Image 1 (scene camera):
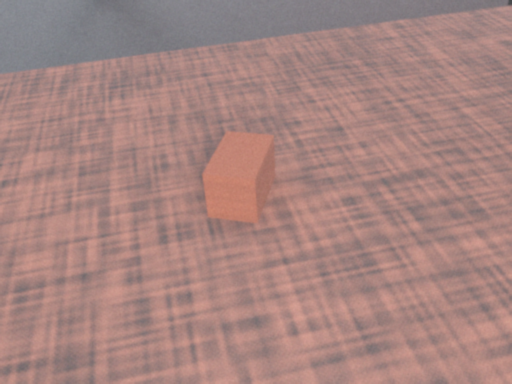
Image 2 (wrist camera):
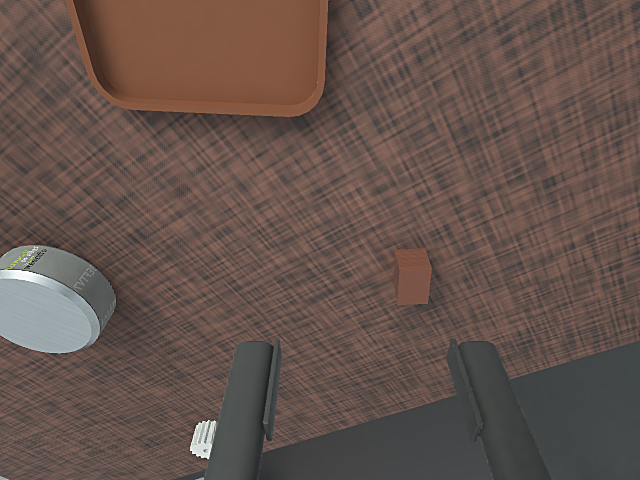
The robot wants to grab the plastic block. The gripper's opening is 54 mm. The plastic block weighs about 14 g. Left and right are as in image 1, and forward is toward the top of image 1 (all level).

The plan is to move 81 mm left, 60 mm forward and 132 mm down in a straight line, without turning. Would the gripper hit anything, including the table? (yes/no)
no
